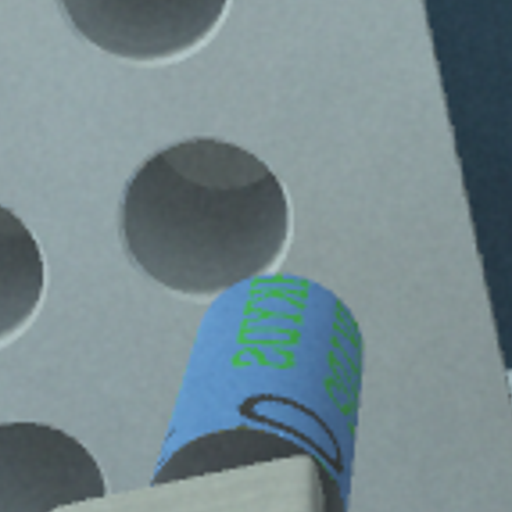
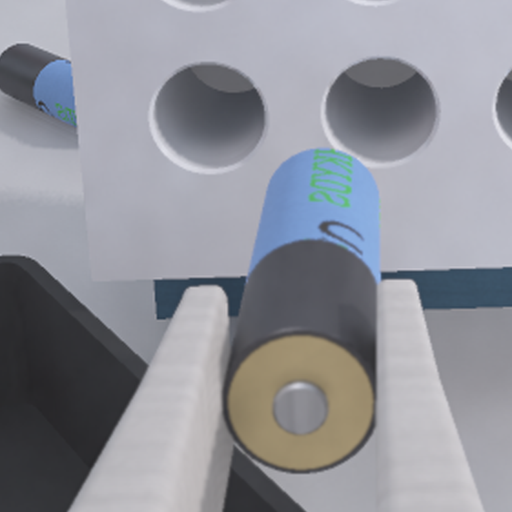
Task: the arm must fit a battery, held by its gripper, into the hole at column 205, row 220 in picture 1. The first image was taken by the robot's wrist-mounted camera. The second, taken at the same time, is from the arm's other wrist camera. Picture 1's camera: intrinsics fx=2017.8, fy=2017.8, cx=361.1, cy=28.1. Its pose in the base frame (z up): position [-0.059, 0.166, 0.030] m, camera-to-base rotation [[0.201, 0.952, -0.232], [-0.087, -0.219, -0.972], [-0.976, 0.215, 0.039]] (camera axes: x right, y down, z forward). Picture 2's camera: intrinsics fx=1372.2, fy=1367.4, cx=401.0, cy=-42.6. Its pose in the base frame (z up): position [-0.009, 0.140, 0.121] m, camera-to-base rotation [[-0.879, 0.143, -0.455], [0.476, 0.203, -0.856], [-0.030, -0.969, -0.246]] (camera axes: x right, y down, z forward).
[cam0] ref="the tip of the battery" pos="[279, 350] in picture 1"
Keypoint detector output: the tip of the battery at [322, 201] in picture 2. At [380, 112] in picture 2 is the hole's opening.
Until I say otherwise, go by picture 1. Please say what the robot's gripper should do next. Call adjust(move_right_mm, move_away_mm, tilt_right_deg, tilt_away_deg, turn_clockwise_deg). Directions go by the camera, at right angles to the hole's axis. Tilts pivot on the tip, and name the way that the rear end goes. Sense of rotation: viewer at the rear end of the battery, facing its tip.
adjust(-7.8, -5.1, 3, -1, 0)
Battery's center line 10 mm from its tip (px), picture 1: [269, 402]
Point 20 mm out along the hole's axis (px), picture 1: [191, 303]
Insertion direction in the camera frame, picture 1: [-0.02, -0.25, 0.97]
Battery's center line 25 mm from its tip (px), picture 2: [313, 285]
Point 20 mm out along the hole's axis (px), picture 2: [380, 171]
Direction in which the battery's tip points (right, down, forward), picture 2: [-0.02, -0.19, 0.98]
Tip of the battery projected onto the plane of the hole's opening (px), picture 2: [327, 153]
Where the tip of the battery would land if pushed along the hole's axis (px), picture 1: [284, 282]
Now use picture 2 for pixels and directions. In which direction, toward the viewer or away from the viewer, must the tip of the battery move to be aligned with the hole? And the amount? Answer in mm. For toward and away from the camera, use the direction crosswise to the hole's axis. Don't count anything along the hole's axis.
6.2 mm toward
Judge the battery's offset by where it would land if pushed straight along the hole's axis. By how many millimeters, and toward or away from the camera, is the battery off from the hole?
6.2 mm away from the camera.
